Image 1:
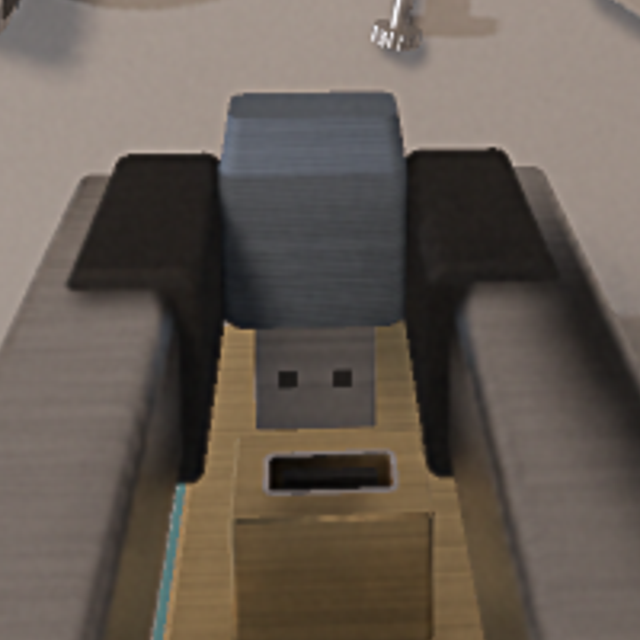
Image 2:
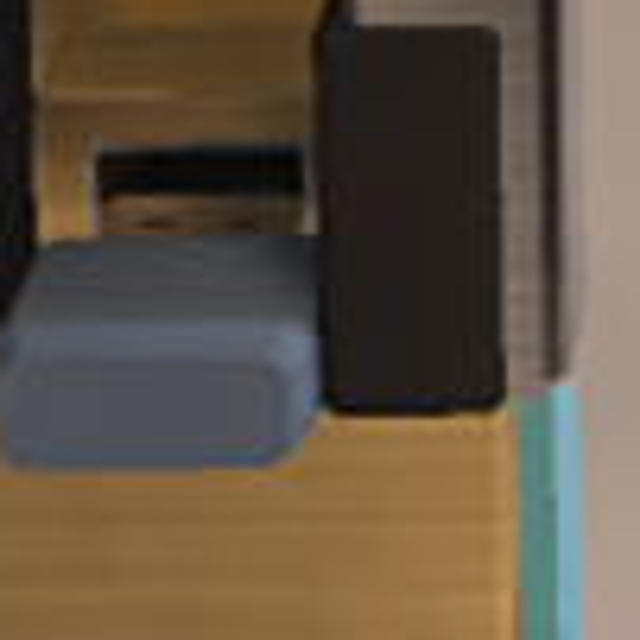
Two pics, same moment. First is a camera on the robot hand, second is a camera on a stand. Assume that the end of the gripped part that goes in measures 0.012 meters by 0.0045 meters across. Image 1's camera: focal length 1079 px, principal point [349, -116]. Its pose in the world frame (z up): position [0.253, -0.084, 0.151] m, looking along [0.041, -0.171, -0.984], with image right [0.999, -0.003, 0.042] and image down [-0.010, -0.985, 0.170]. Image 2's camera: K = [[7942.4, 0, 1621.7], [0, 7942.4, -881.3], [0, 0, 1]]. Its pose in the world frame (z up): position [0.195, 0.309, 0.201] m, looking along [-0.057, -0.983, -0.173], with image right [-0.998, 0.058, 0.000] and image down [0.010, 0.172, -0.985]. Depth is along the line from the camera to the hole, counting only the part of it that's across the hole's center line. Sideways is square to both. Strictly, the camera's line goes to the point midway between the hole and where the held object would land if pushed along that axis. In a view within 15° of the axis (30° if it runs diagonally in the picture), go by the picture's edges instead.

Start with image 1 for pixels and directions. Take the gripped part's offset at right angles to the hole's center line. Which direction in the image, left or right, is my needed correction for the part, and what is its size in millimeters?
Right, 1.5 mm

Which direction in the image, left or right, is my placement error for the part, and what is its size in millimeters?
Left, 1.5 mm

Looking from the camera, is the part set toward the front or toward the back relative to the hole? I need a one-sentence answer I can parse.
It is set toward the back.

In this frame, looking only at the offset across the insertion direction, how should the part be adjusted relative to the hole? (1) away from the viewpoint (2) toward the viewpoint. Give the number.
2
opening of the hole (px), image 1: [330, 472]
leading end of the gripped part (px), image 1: [315, 416]
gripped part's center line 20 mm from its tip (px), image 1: [314, 233]
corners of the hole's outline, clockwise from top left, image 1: [269, 456], [389, 453], [393, 488], [268, 492]
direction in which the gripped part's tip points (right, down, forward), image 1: [0.00, 0.99, 0.17]
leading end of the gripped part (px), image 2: [213, 230]
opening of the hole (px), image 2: [200, 189]
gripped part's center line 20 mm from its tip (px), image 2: [173, 337]
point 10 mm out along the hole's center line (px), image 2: [180, 240]
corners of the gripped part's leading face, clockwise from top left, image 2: [112, 196], [312, 193], [314, 265], [114, 267]
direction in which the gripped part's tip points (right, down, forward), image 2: [-0.06, -0.17, 0.98]
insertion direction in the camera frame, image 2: [-0.06, -0.17, 0.98]
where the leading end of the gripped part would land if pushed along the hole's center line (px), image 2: [224, 201]
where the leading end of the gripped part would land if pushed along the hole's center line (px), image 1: [316, 467]
